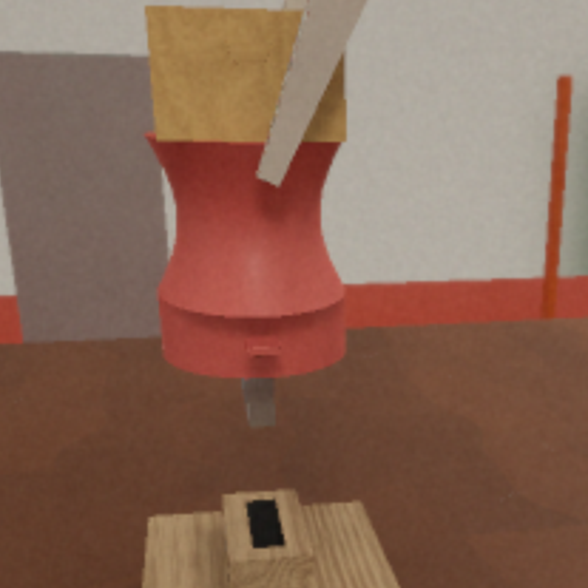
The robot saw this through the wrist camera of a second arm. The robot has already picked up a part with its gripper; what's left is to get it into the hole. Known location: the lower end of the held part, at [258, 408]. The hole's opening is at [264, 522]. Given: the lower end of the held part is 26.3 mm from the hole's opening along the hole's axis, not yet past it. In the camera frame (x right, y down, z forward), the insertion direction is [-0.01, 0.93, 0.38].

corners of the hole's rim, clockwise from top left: [245, 501], [275, 499], [286, 546], [252, 548]
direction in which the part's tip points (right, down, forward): [-0.02, 0.91, 0.41]
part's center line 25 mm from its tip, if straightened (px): [252, 301]
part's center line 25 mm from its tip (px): [252, 301]
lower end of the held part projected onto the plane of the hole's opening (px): [263, 512]

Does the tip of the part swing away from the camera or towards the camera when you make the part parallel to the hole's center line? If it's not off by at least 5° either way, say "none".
none

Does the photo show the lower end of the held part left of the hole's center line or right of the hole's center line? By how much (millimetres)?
0.2 mm left

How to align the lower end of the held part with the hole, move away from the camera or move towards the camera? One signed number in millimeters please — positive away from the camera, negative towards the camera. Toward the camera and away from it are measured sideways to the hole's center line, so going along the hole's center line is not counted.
-5.9

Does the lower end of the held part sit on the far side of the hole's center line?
yes
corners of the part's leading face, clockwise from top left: [242, 393], [265, 392], [274, 426], [249, 427]
